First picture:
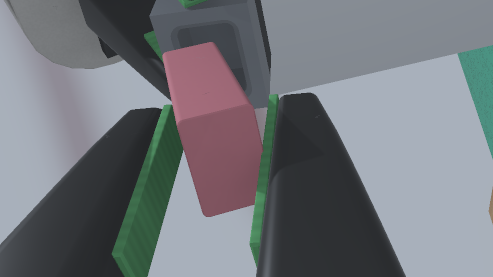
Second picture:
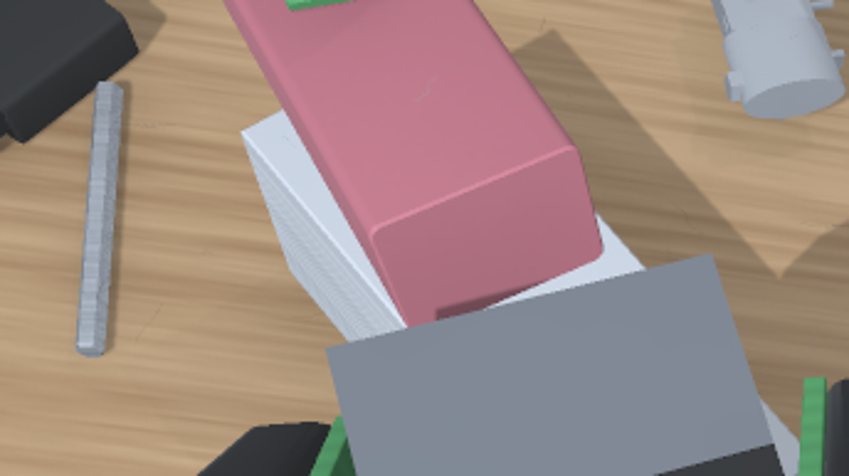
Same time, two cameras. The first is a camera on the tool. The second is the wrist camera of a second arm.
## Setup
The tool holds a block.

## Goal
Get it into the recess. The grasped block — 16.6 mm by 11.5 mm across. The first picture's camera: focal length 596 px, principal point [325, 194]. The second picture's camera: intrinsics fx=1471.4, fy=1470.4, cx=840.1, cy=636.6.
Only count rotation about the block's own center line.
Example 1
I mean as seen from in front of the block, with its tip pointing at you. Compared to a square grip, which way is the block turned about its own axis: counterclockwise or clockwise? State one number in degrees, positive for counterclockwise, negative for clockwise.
-3

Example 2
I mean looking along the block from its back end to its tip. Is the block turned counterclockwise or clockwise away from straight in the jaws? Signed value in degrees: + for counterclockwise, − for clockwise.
3
